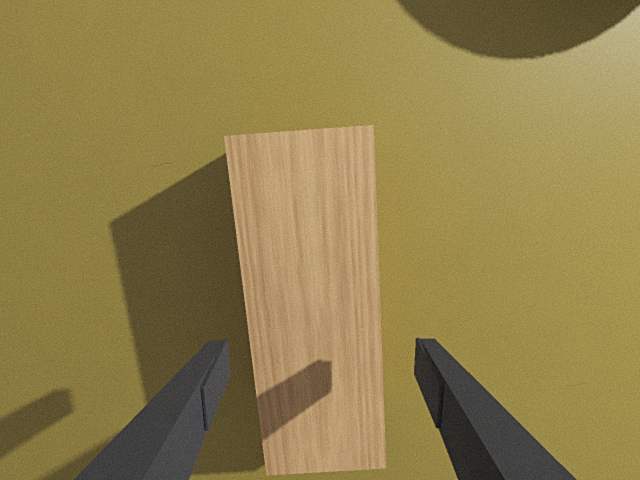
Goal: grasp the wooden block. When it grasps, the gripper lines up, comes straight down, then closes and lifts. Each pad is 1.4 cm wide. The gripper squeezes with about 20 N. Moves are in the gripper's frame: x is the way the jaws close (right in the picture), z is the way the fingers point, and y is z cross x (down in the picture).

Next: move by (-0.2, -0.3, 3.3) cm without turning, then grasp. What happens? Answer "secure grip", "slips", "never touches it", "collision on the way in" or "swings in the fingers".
secure grip
